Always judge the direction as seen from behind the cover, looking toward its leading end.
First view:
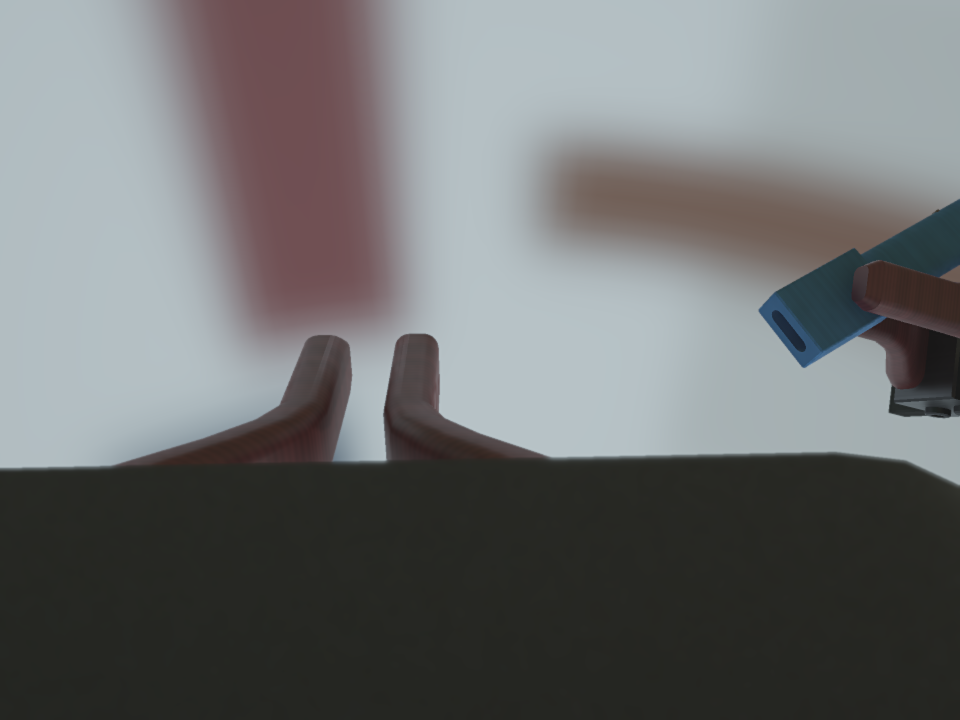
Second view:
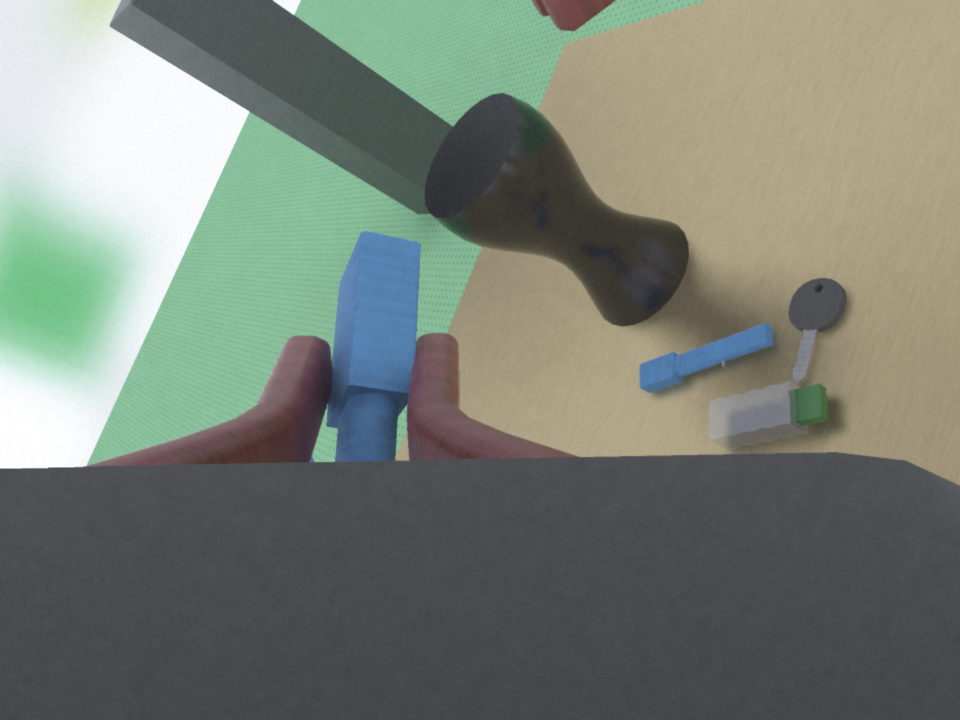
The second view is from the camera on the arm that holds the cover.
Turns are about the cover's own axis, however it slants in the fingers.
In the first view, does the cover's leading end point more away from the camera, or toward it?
Toward
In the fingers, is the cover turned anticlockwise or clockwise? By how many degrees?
20° clockwise
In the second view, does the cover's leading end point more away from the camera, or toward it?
Away
